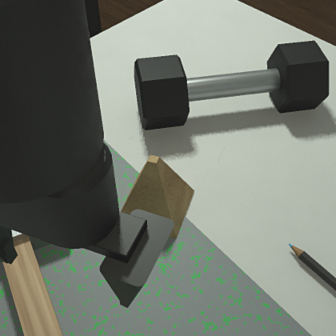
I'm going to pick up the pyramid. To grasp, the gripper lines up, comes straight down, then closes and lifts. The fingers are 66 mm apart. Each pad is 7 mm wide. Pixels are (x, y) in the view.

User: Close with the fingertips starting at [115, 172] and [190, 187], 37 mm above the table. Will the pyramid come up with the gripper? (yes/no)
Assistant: yes
